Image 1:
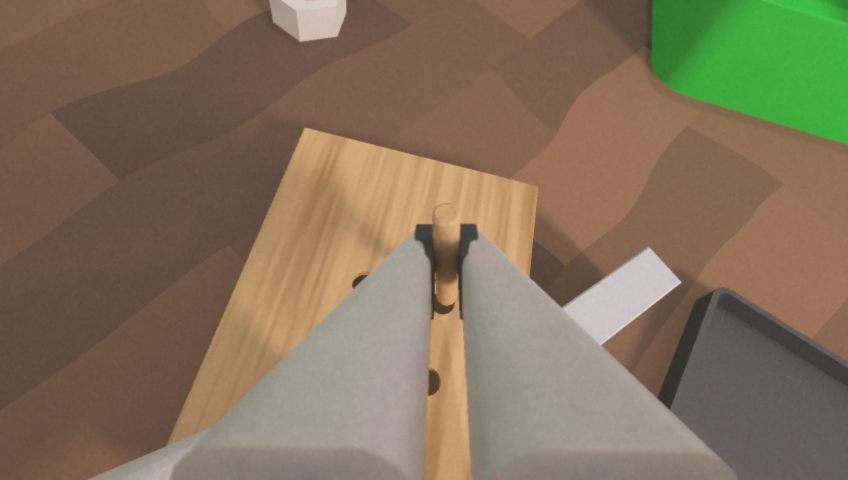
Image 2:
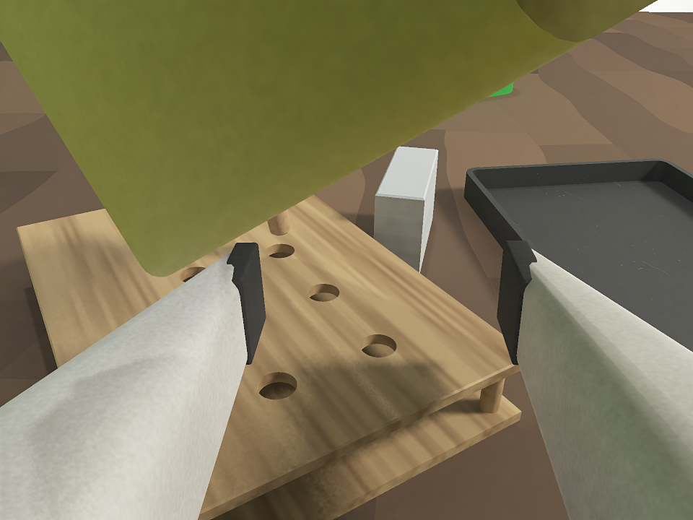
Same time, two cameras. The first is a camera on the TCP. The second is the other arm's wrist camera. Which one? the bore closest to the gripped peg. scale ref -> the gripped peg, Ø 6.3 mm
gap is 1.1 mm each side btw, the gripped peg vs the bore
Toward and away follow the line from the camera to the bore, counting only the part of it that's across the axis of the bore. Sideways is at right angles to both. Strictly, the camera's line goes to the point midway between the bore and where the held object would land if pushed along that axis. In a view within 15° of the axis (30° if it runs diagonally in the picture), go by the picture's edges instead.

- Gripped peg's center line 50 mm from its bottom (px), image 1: (446, 213)

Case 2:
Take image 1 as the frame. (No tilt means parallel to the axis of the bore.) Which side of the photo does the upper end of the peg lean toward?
The left.

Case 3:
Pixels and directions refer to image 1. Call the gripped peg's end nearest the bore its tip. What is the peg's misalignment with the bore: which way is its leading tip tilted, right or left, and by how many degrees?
Right, 10 degrees
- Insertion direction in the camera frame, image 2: [-0.01, 0.86, 0.51]
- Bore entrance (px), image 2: (280, 250)
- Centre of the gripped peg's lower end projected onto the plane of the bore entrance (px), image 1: (442, 304)
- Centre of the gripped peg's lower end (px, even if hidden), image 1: (446, 296)
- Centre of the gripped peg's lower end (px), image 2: (281, 230)
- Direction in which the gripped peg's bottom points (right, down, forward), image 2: [0.13, 0.79, 0.60]
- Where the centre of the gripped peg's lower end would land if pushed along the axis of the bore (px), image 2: (282, 251)

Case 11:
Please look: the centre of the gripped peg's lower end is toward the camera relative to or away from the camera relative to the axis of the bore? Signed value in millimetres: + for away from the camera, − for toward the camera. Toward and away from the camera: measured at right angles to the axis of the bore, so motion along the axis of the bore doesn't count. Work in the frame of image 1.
-0.6

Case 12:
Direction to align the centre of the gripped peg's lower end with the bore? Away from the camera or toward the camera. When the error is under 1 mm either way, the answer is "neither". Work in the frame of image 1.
neither
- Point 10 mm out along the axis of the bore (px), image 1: (447, 290)
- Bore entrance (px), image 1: (442, 302)
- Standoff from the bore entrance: 6.9 mm
